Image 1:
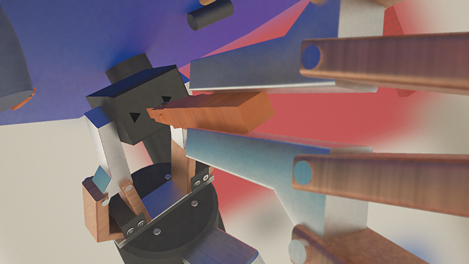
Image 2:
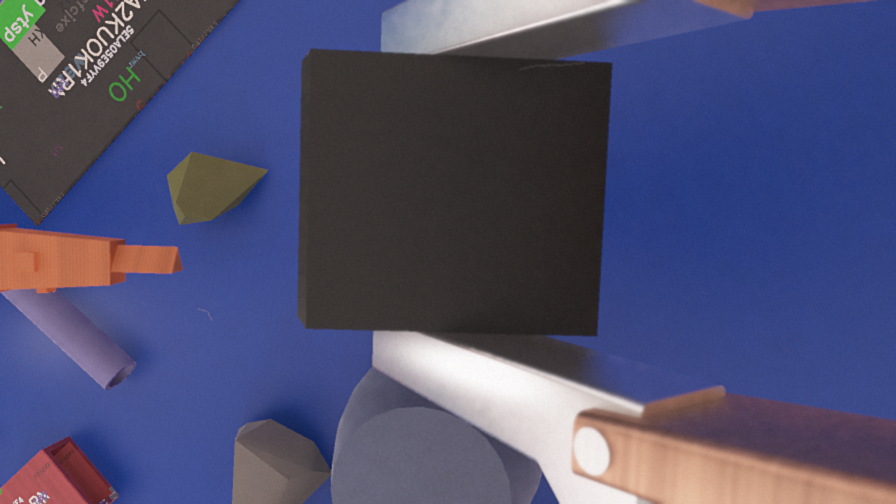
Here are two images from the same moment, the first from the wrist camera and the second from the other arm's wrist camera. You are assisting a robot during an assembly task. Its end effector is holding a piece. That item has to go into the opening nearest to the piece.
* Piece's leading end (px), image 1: (151, 111)
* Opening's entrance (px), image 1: (134, 116)
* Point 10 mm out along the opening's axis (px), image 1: (142, 117)
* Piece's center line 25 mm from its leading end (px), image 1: (176, 111)
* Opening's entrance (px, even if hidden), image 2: (310, 271)
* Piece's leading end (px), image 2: (177, 263)
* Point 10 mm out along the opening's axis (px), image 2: (247, 269)
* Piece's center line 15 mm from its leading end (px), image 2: (85, 260)
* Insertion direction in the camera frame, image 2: [1.00, 0.03, 0.05]
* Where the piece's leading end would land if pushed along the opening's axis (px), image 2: (313, 267)
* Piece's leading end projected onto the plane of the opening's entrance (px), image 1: (132, 110)

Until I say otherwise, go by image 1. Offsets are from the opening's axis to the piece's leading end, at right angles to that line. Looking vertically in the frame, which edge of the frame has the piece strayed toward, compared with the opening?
The top edge

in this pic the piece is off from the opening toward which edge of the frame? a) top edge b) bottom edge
a

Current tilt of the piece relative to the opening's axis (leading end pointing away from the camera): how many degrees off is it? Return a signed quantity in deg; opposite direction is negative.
2

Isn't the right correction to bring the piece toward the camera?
No

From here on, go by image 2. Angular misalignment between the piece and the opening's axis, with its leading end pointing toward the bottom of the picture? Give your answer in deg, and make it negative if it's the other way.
0

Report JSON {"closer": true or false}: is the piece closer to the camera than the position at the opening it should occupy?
{"closer": false}

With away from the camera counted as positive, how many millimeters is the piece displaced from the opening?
3.1 mm
